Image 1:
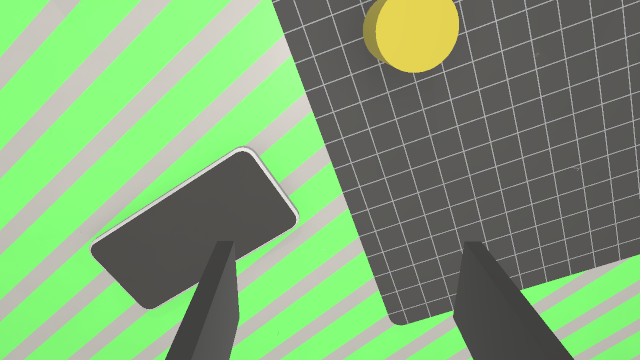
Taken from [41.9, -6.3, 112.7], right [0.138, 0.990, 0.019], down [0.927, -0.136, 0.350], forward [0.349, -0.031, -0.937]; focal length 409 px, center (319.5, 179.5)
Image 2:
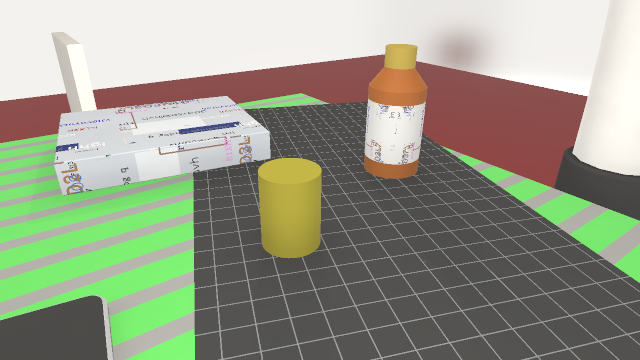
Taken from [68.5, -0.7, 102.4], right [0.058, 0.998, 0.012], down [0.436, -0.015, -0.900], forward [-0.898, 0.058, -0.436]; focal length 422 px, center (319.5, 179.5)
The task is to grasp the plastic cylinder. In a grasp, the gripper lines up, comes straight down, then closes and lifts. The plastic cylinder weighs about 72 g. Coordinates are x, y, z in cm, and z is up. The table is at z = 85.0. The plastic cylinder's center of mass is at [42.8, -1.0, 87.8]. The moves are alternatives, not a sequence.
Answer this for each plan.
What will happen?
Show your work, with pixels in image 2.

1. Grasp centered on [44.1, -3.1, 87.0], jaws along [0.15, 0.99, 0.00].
Open fingertips: [217, 224] and [303, 230]
Their height above the table: 2.0 cm
Way in: a finger hits the plastic cylinder at [305, 182].
Answer: A finger hits the plastic cylinder on the way in.

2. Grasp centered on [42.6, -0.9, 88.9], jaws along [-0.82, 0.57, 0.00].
Open fingertips: [265, 210] and [314, 176]
Their height above the table: 3.9 cm
Way in: clear.
The fingers overlap it by 1.7 cm from their tips.
Width at the pads: 4.1 cm
Once gripped, the pads press on it head-on.
Weight: about 72 g
Center of mass: [290, 206], 0.0 cm horizontally from the middle of where it's gripped
The pads can hold that.
Answer: It's held firmly, and lifts cleanly.

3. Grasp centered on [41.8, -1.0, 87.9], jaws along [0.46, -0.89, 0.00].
Open fingertips: [253, 209] and [326, 190]
Their height above the table: 2.9 cm
Way in: clear.
The fingers overlap it by 2.8 cm from their tips.
Width at the pads: 4.1 cm
Once gripped, the pads press on it head-on.
Weight: about 72 g
Center of mass: [290, 206], 0.9 cm horizontally from the middle of where it's gripped
The pads can hold that.
Answer: It's held firmly, and lifts cleanly.

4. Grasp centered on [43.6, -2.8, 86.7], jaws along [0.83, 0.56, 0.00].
Open fingertips: [244, 211] and [289, 248]
Their height above the table: 1.7 cm
Way in: clear.
The fingers overlap it by 4.0 cm from their tips.
Width at the pads: 3.8 cm
Once gripped, the pads press on it about 15° from head-on.
Weight: about 72 g
Center of mass: [290, 206], 1.6 cm horizontally from the middle of where it's gripped
The pads can hold that.
Answer: It's held firmly, and lifts cleanly.

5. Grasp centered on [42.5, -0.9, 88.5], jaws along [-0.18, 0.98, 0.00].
Open fingertips: [249, 200] and [332, 191]
Their height above the table: 3.5 cm
Way in: clear.
The fingers overlap it by 2.1 cm from their tips.
Width at the pads: 4.1 cm
Once gripped, the pads press on it head-on.
Weight: about 72 g
Center of mass: [290, 206], 0.3 cm horizontally from the middle of where it's gripped
The pads can hold that.
Answer: It's held firmly, and lifts cleanly.
